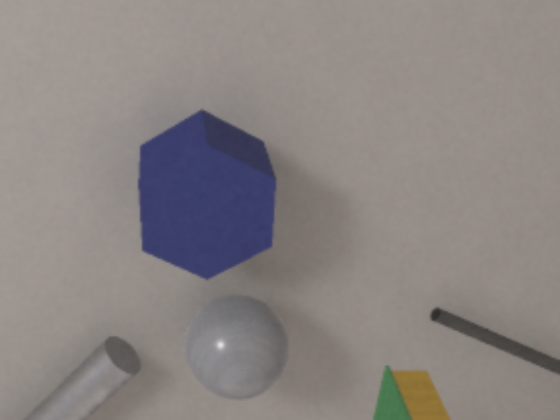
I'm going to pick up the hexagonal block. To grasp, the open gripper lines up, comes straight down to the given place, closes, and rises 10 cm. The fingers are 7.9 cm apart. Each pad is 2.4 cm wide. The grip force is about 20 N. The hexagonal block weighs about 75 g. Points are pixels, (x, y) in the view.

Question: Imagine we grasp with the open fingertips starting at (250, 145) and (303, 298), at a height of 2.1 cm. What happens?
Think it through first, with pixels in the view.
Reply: Way in: a finger hits the hexagonal block at (246, 164).
Answer: A finger hits the hexagonal block on the way in.
